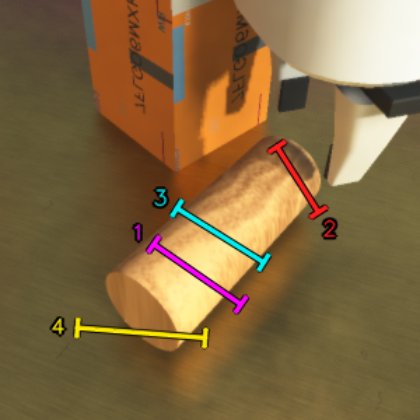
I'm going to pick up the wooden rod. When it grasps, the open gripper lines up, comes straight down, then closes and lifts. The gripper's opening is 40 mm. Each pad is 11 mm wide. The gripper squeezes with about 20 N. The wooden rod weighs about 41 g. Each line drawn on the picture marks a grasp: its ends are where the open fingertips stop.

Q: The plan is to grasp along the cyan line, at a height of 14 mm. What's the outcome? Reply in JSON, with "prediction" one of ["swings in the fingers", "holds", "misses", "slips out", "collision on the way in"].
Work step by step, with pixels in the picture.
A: Open fingertips: (177, 208) and (263, 262)
Way in: clear.
The fingers overlap it by 17 mm from their tips.
Width at the pads: 31 mm
Once gripped, the pads press on it head-on.
Weight: about 41 g
Center of mass: (221, 232), 1 mm horizontally from the middle of where it's gripped
The pads can hold that.
Answer: {"prediction": "holds"}
